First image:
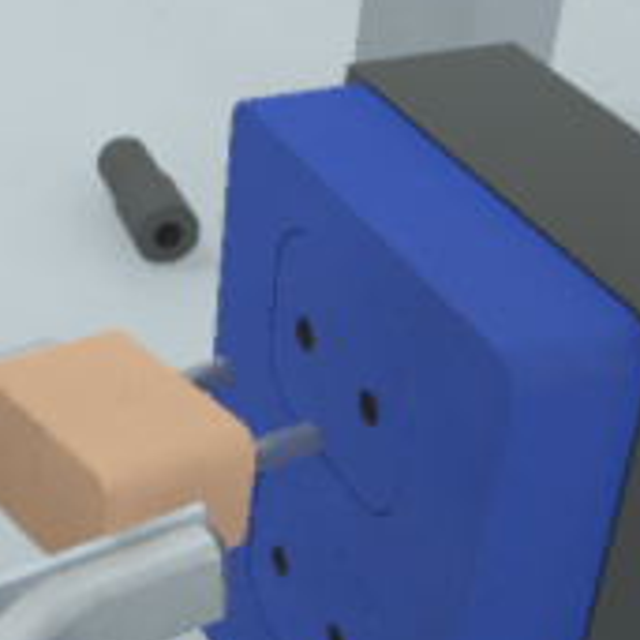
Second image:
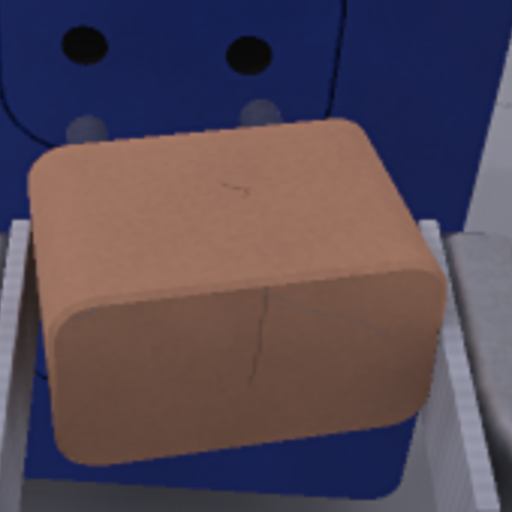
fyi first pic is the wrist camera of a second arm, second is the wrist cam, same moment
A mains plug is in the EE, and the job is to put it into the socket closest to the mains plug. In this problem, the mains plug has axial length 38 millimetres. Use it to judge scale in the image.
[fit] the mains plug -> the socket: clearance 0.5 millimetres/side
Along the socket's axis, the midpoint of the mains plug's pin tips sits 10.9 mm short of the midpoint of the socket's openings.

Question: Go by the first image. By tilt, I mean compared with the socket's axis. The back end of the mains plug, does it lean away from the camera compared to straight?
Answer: No
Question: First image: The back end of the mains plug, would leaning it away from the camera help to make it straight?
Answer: Yes
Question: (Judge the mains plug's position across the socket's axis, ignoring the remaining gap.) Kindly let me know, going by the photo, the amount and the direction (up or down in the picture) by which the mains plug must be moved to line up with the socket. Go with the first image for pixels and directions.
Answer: Up, 2.4 mm
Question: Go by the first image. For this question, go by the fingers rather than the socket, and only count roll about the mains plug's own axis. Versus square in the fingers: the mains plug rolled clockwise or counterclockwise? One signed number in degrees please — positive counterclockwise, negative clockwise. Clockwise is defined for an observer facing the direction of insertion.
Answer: 0
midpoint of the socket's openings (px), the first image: (335, 370)
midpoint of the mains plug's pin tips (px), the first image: (269, 402)
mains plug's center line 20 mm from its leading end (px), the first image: (151, 441)
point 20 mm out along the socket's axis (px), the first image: (206, 398)
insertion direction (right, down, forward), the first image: [0.90, -0.18, 0.39]
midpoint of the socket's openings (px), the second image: (166, 50)
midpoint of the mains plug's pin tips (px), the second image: (172, 122)
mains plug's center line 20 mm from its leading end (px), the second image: (208, 234)
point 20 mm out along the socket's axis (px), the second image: (156, 157)
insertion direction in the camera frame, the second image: [0.05, -0.59, 0.81]
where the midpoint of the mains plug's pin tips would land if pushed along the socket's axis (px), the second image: (177, 66)
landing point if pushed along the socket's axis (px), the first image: (338, 387)
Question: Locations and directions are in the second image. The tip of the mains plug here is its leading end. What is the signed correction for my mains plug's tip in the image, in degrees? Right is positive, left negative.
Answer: 12°
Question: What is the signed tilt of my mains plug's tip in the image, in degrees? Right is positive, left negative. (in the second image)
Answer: -12°
